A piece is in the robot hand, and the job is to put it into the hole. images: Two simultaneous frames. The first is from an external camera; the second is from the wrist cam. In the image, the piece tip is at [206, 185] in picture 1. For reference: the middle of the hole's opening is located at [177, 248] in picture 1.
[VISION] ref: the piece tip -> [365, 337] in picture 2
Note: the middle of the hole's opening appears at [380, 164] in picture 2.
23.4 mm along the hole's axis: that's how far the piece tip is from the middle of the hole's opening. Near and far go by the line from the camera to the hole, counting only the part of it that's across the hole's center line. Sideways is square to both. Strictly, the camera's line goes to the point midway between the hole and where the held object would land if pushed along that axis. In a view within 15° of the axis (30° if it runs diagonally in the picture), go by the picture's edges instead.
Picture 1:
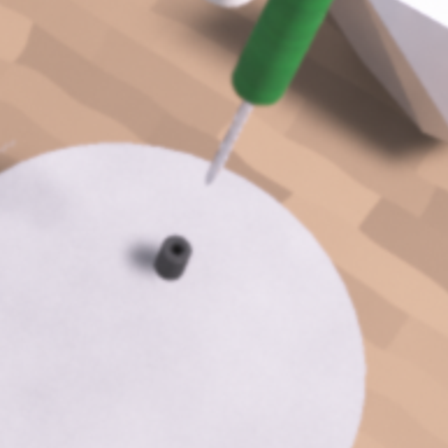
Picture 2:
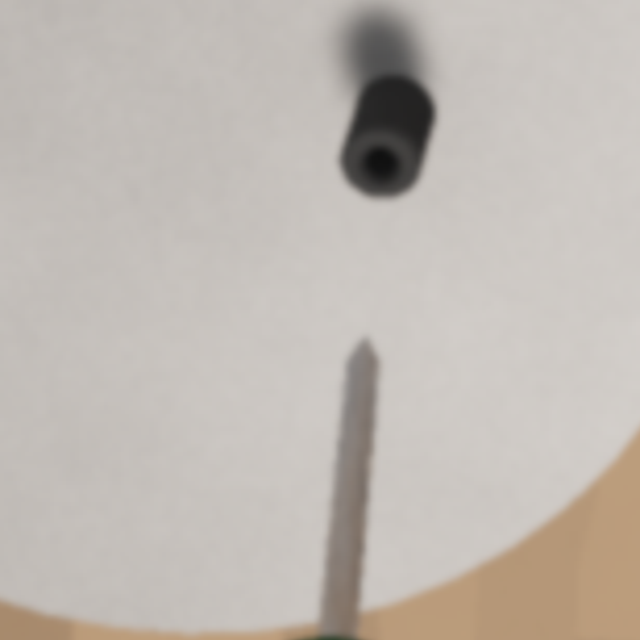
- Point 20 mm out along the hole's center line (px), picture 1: [195, 202]
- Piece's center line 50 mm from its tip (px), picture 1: [279, 39]
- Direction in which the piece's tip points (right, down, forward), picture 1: [-0.06, 0.54, 0.84]
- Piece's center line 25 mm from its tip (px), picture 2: [342, 581]
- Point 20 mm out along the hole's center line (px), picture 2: [337, 306]
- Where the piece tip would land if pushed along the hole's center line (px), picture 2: [412, 168]
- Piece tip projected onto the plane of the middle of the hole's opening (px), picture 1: [184, 239]
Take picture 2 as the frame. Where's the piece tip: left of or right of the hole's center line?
Right
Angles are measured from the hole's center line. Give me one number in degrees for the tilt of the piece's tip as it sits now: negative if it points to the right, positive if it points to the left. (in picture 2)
+5°
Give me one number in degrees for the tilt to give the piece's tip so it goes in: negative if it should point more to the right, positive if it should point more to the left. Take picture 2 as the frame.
-5°
